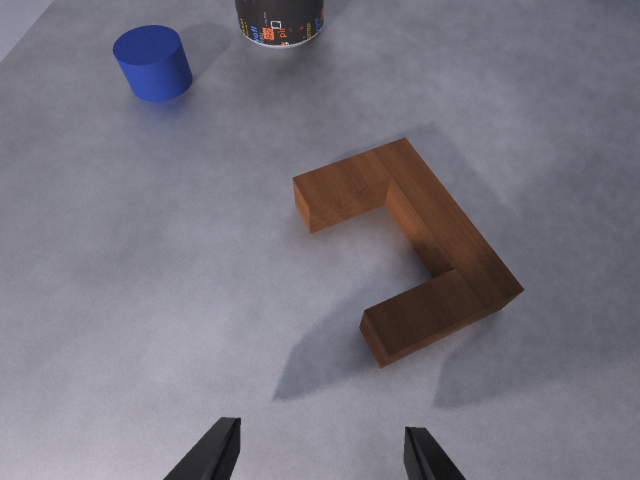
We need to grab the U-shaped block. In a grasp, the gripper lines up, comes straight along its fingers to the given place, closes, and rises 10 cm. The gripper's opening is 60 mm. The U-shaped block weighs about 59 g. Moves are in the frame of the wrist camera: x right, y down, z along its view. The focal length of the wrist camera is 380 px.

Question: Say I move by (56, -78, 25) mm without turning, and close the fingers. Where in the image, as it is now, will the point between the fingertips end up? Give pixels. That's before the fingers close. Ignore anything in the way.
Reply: (451, 227)

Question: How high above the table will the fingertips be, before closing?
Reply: 37 mm

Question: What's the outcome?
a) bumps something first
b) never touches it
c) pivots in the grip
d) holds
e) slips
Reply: b

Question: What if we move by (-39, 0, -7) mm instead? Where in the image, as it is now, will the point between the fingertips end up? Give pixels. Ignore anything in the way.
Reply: (210, 448)

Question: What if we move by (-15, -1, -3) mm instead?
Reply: (281, 439)

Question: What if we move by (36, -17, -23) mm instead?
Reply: (440, 423)

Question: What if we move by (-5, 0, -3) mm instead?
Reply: (308, 443)
